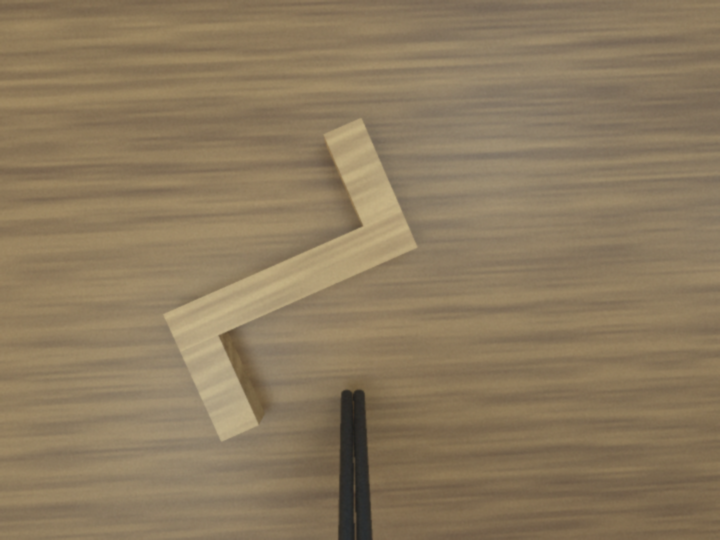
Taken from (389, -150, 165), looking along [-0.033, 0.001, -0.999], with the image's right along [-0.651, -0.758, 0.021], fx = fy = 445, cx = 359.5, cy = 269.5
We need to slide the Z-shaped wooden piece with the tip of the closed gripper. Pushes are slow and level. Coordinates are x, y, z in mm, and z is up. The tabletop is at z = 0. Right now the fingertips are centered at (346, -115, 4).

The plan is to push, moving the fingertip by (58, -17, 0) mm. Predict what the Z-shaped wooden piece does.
It slides along with almost no turn.

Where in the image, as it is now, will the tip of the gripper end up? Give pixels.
(283, 257)

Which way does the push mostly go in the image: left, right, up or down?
up

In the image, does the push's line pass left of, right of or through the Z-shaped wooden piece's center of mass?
Through it
